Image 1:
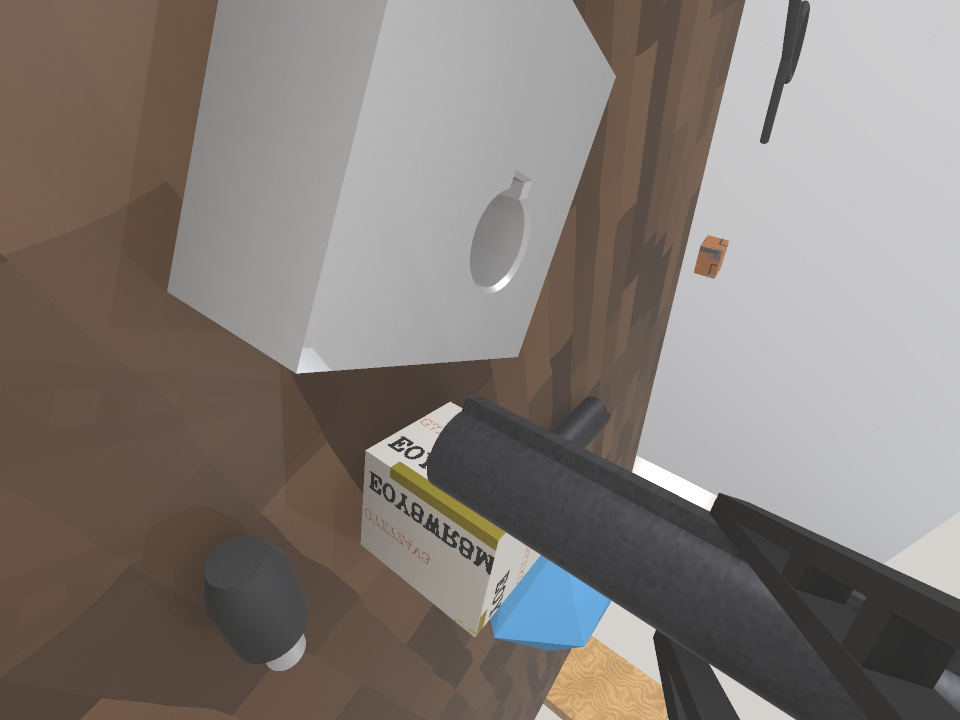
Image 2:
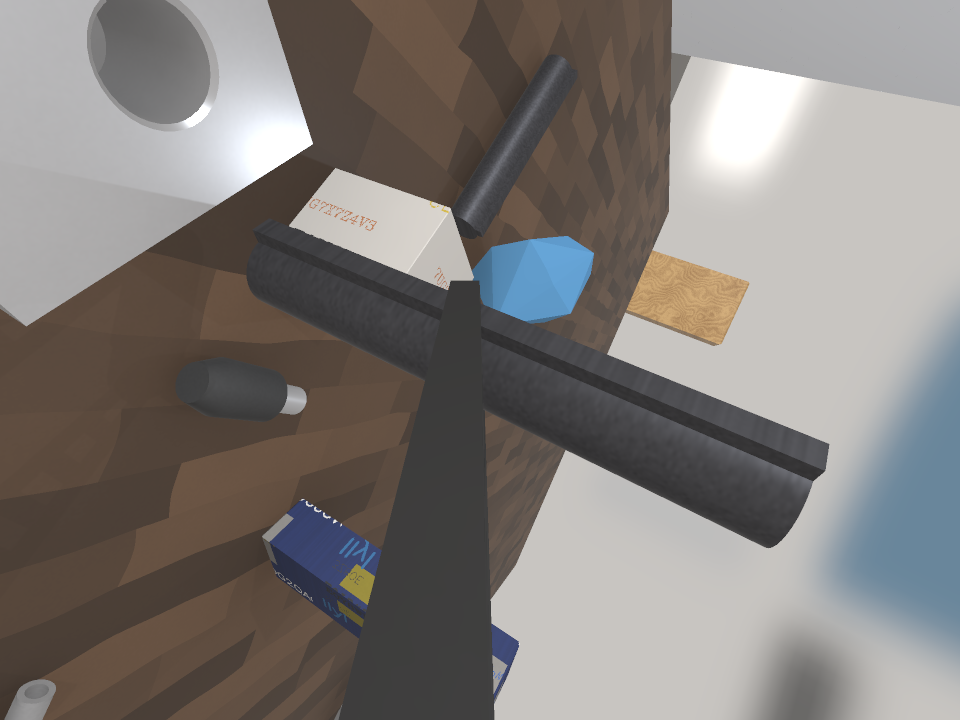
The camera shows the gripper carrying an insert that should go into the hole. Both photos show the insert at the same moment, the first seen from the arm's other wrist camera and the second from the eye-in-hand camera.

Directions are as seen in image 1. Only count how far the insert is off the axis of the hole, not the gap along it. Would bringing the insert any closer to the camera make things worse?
No
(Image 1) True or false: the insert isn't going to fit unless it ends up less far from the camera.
True
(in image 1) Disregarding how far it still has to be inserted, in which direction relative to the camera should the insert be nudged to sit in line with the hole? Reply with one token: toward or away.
toward
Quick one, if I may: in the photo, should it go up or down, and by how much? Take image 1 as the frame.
Up, 34 mm
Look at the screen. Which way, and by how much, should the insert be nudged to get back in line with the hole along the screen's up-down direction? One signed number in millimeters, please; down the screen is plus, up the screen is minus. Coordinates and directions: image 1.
-34 mm
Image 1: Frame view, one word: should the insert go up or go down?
up
